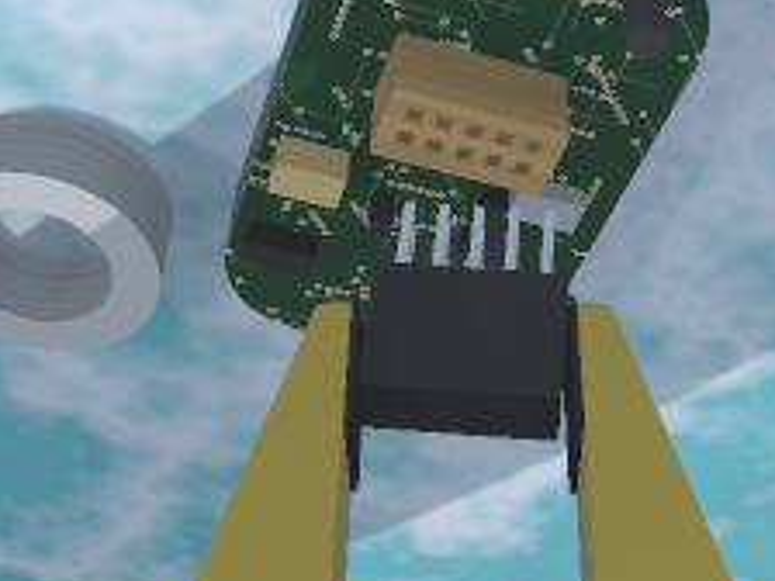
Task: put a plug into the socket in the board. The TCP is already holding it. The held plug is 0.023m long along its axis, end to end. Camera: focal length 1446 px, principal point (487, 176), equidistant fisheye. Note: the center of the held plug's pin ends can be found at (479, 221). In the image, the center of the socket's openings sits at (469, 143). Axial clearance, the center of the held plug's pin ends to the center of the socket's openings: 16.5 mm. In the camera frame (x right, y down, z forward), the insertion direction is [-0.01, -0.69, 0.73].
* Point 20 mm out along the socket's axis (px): (469, 276)
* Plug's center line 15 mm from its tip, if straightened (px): (480, 334)
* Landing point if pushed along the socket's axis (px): (479, 114)
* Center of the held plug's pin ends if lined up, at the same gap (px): (469, 251)
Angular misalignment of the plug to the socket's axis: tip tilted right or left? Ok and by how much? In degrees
Right, 5 degrees
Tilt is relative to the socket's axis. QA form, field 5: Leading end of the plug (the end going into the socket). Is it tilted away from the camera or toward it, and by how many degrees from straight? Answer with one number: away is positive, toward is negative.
-4°
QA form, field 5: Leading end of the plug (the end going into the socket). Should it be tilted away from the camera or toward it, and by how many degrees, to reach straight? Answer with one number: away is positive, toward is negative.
4°
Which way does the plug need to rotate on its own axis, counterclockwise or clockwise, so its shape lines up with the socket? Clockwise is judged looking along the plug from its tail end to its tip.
Clockwise
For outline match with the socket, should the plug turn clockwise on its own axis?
Yes
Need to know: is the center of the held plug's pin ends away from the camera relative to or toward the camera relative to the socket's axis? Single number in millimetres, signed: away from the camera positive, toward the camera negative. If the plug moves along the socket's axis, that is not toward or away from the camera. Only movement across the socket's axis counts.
-4
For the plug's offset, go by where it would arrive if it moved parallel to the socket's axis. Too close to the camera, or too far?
Too close.
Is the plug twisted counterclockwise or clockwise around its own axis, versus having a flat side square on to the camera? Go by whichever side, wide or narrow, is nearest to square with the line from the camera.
Counterclockwise
